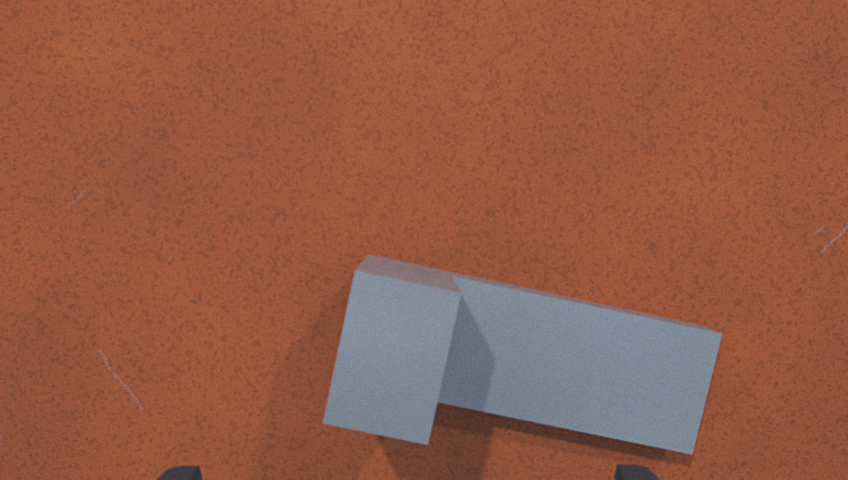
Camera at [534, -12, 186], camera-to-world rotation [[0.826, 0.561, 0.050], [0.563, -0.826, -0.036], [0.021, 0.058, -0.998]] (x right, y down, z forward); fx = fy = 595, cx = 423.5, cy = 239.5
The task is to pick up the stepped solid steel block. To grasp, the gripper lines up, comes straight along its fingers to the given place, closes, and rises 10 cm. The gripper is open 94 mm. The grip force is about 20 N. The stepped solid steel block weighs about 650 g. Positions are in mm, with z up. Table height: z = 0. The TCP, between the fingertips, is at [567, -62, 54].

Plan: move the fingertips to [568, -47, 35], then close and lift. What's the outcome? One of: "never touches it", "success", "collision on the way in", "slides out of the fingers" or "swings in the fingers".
success

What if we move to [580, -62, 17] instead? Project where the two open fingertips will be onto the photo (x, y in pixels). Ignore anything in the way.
[282, 437] and [606, 437]

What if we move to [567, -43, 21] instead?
[280, 363] and [614, 363]
